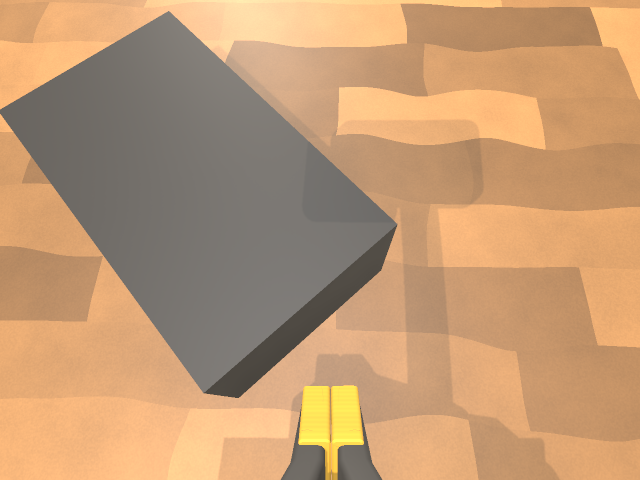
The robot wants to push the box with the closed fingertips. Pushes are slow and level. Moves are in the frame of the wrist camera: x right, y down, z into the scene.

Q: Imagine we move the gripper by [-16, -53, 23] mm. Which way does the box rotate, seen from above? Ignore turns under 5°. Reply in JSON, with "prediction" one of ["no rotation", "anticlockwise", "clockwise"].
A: {"prediction": "anticlockwise"}
